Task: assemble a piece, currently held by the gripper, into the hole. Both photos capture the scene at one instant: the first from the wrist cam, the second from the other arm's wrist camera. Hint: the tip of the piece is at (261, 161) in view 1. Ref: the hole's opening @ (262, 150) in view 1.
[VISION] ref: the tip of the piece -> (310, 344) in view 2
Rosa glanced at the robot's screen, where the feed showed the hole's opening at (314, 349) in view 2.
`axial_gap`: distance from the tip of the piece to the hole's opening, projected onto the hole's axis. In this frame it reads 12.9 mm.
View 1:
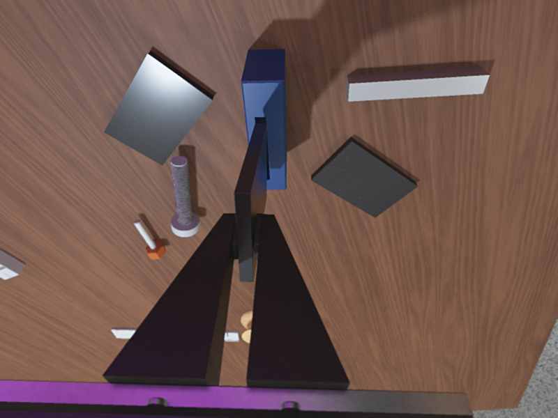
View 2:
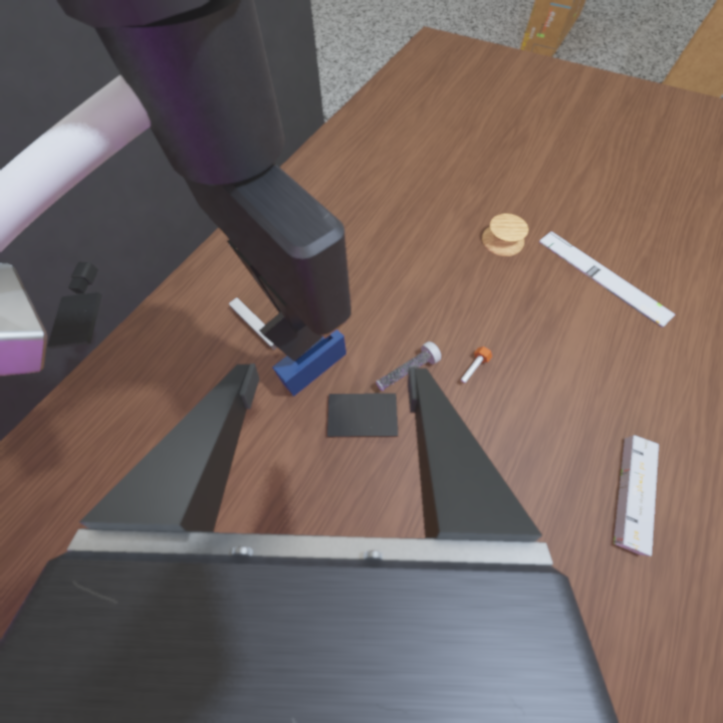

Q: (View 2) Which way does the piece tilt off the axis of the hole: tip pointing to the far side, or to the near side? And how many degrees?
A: 6° to the far side

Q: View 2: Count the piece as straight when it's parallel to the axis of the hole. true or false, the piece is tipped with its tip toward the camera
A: false

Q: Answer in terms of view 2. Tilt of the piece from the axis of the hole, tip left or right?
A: Right

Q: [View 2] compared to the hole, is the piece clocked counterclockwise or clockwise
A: clockwise

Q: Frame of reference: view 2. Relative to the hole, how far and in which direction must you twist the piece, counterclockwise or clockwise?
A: Twist it 2° counterclockwise.
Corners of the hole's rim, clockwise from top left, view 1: (254, 117), (266, 117), (270, 179), (260, 179)
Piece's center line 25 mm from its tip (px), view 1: (256, 184)
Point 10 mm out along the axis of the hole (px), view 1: (261, 161)
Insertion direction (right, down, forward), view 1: [0.02, -0.71, 0.70]
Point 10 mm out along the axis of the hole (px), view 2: (312, 344)
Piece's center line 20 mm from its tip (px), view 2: (303, 336)
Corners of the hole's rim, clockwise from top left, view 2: (294, 361), (329, 333), (333, 337), (298, 365)
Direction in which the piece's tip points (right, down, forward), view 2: [0.15, 0.28, 0.95]
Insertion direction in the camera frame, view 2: [0.02, 0.43, 0.90]
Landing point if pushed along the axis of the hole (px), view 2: (312, 350)
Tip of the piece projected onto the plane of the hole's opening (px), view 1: (262, 147)
